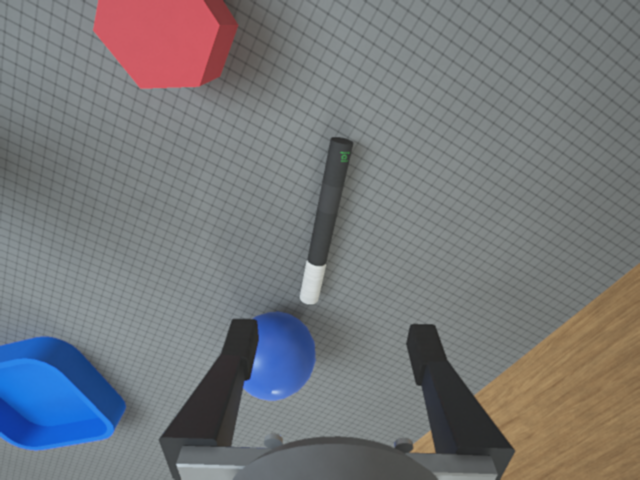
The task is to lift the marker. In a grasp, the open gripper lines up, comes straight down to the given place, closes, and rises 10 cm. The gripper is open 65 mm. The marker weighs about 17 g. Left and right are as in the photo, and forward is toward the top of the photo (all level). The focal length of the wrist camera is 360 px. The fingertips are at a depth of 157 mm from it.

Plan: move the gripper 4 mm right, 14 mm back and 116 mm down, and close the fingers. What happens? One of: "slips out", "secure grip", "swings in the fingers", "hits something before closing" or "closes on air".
closes on air

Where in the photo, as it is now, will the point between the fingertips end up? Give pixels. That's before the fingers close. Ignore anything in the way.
[336, 229]

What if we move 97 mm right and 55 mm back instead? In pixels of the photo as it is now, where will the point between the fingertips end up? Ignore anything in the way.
[521, 413]

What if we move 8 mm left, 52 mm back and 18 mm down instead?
[317, 376]
